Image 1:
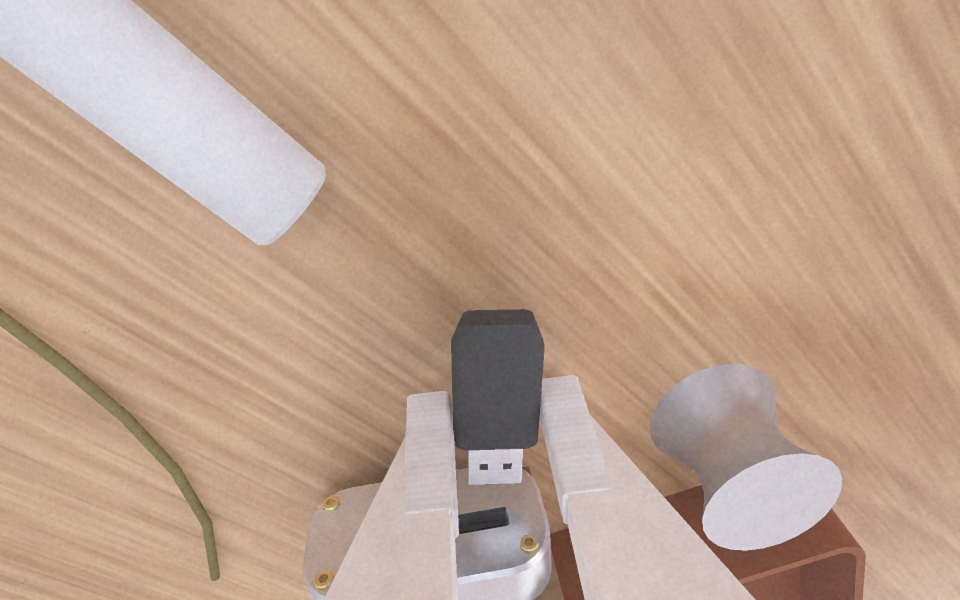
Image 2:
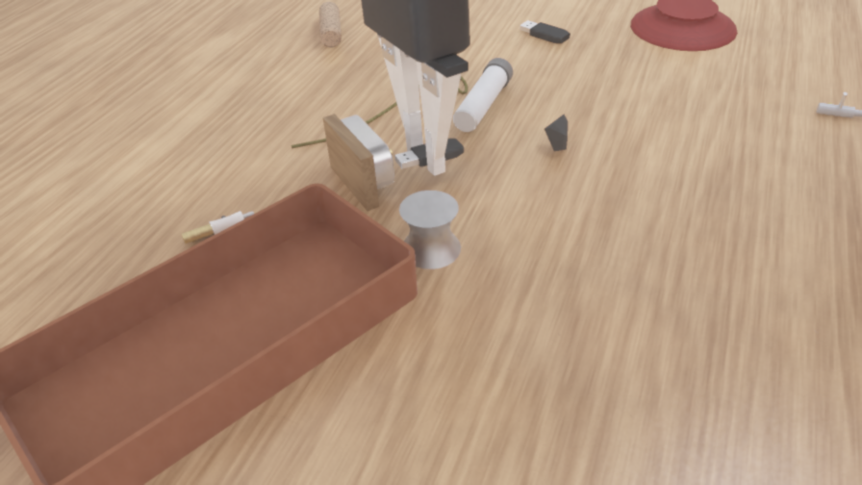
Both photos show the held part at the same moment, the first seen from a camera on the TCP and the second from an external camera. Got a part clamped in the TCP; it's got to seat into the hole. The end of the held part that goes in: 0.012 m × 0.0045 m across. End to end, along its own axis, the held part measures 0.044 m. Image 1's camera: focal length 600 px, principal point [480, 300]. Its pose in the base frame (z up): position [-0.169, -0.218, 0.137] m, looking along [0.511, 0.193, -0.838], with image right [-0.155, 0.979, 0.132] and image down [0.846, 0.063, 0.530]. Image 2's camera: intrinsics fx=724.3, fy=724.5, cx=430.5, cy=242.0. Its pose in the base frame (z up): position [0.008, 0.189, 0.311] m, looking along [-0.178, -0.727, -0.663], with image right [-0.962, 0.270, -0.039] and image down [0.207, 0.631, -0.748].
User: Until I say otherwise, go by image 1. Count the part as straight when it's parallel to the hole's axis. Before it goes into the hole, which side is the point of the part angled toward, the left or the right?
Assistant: It's angled toward the left.
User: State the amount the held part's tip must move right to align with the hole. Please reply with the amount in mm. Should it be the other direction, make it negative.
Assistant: -4.4
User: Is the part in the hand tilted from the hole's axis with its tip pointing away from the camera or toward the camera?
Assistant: Toward
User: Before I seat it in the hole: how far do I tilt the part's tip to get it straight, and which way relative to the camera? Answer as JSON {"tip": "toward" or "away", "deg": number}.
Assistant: {"tip": "away", "deg": 2}
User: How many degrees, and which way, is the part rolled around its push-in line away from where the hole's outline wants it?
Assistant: 5° clockwise.
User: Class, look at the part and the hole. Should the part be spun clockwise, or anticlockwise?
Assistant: anticlockwise
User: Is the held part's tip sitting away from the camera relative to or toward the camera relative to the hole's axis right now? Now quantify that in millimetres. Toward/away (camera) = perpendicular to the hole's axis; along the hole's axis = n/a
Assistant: Away, 5.1 mm
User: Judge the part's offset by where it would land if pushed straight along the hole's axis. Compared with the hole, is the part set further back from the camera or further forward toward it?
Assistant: Further back
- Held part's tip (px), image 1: [494, 477]
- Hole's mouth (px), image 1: [480, 520]
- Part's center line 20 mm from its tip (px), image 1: [495, 410]
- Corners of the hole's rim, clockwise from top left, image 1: [452, 515], [506, 506], [510, 525], [454, 535]
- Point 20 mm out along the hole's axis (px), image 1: [472, 460]
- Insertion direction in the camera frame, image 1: [0.09, 0.83, 0.54]
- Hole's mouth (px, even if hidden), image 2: [383, 156]
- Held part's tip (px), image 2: [398, 161]
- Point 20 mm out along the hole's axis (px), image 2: [410, 146]
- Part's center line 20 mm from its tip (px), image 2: [426, 154]
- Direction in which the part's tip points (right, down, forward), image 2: [-0.91, 0.28, -0.30]
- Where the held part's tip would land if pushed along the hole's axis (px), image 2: [387, 165]
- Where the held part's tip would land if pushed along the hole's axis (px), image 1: [497, 499]
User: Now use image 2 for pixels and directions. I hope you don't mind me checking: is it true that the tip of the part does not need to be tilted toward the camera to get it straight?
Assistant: No
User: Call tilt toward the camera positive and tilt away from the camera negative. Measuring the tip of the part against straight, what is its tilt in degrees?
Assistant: -4°
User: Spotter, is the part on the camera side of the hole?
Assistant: Yes
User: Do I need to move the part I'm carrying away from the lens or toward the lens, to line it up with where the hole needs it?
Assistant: I need to move it away from the lens.
